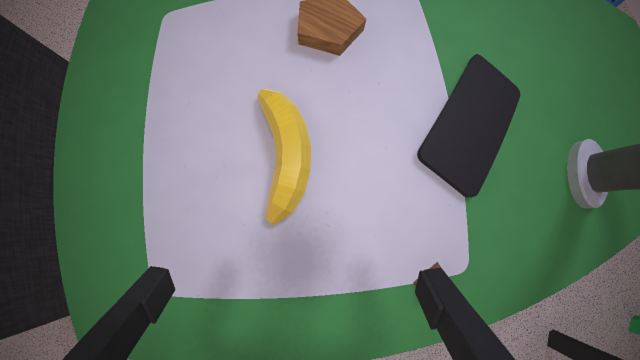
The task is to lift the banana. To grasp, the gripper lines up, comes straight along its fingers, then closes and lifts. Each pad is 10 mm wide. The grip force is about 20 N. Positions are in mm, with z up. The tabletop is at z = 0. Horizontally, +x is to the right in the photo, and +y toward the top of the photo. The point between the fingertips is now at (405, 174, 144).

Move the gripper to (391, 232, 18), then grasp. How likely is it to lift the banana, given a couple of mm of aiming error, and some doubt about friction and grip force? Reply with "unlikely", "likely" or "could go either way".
could go either way
